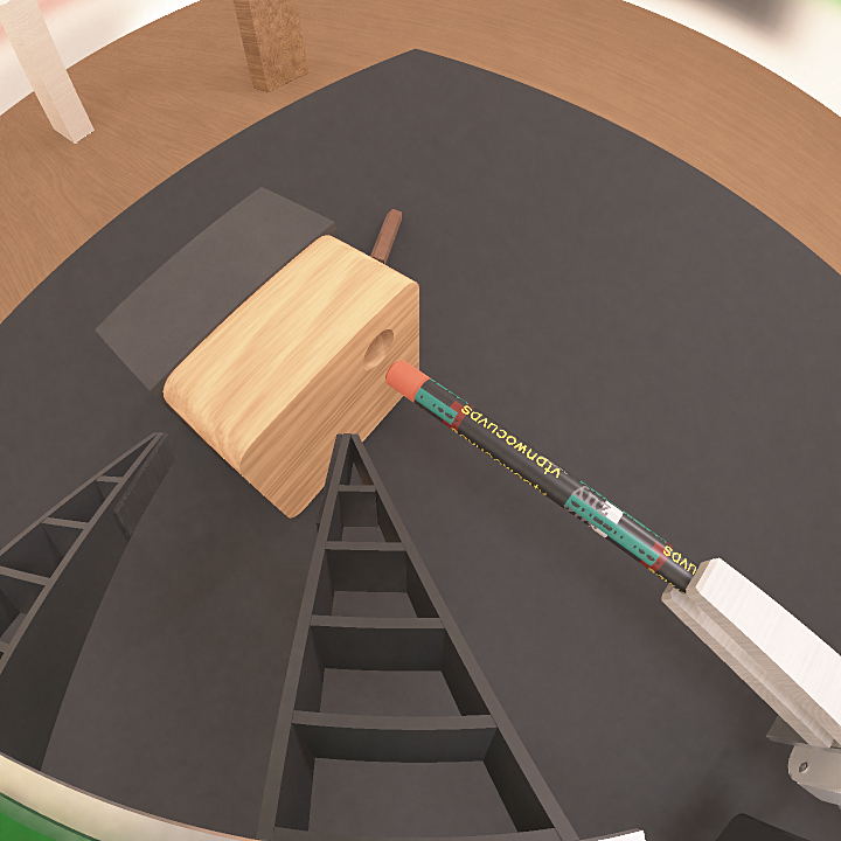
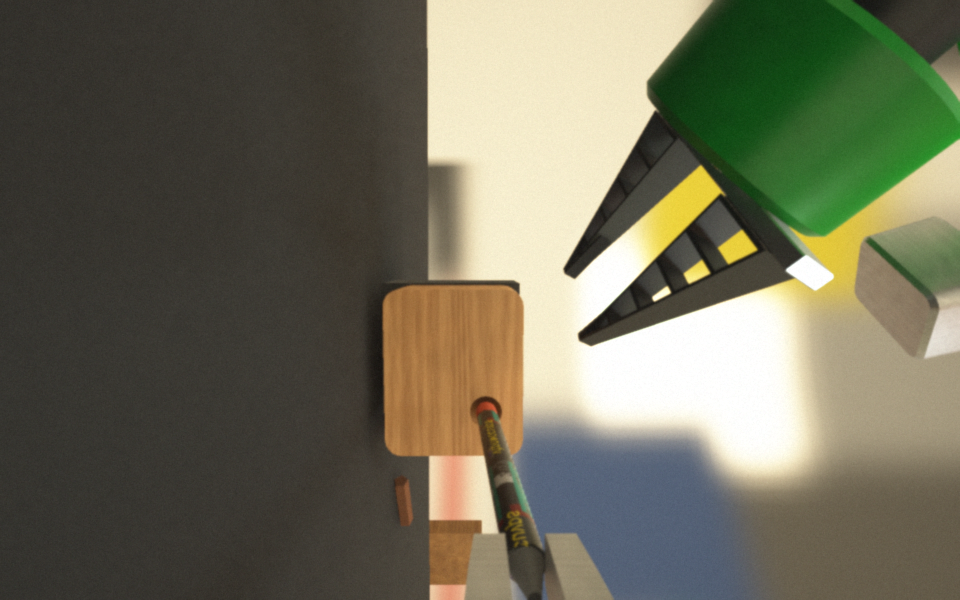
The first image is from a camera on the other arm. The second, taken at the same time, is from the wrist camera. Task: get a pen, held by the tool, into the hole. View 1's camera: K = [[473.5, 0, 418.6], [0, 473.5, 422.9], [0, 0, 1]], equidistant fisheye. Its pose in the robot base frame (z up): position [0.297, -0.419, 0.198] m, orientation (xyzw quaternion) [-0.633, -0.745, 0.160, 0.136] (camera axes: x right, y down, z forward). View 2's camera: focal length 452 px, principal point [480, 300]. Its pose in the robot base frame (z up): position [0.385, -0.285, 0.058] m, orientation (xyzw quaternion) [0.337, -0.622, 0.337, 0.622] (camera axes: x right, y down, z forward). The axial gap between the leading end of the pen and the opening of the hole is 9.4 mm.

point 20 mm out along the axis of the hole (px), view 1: [424, 380]
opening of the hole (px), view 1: [378, 349]
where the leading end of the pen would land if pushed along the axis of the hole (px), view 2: [485, 405]
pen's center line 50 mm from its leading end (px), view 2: [496, 450]
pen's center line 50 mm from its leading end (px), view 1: [516, 455]
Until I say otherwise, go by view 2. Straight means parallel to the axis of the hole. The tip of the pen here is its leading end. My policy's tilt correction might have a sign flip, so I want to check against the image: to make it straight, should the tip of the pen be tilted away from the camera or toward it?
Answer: The tip should be tilted toward the camera.
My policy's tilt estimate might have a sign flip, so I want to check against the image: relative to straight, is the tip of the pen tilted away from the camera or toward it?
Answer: The tip is tilted away from the camera.
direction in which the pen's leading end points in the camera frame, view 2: [-0.07, -0.05, 1.00]
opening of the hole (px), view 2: [485, 411]
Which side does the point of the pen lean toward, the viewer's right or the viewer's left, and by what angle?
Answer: The viewer's left, 3.8°
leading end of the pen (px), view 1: [393, 370]
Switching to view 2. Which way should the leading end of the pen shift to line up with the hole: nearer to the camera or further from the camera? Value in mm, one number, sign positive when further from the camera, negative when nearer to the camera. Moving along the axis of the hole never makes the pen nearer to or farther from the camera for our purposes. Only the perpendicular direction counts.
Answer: 3
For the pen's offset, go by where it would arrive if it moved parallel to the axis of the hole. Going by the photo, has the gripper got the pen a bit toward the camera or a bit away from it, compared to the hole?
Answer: A bit toward the camera, 3 mm.
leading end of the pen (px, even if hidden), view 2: [485, 411]
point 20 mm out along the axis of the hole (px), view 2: [486, 426]
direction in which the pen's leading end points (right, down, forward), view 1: [-0.77, -0.55, 0.32]
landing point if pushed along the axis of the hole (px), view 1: [372, 356]
